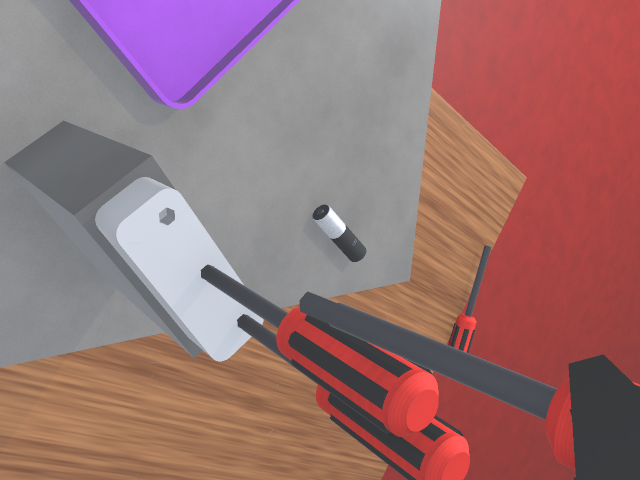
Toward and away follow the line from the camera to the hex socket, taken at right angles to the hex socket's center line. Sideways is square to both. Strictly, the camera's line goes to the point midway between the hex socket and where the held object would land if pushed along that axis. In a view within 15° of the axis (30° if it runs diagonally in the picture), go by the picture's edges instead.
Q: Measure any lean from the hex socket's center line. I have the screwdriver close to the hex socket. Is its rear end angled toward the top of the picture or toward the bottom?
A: Top
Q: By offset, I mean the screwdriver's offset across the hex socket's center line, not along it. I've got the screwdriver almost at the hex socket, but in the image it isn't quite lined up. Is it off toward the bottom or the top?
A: bottom
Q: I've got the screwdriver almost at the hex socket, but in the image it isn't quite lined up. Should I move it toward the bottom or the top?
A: top
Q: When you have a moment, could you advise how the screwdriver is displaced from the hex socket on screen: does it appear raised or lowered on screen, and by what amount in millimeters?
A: Lowered, 1.7 mm
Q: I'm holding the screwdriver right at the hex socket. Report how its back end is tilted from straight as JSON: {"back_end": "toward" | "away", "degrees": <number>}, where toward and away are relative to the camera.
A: {"back_end": "away", "degrees": 5.9}
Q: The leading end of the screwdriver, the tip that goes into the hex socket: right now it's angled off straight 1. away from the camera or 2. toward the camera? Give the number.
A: 2
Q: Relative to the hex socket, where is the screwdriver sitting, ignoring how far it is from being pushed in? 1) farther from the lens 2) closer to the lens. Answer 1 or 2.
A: 2
